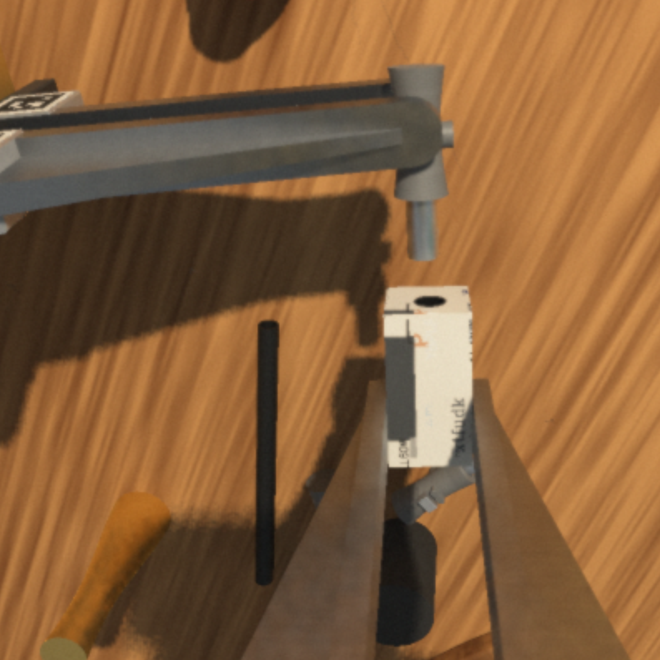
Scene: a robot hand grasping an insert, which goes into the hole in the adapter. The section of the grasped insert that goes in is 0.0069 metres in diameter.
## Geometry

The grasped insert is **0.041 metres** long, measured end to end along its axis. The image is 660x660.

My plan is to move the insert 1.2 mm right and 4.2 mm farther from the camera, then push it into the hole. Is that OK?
Not yet. That move goes the wrong way. Move the insert 1.2 mm right and 4.2 mm closer to the camera. Then guide it straight in.
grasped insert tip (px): (423, 256)
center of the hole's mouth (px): (430, 301)
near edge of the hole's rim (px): (430, 307)
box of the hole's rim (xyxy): [413, 295, 446, 307]
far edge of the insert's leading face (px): (423, 251)
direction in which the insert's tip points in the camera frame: [0.04, 0.96, 0.27]
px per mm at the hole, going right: 4.6
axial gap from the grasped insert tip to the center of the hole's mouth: 8.9 mm
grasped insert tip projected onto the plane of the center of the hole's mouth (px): (424, 294)
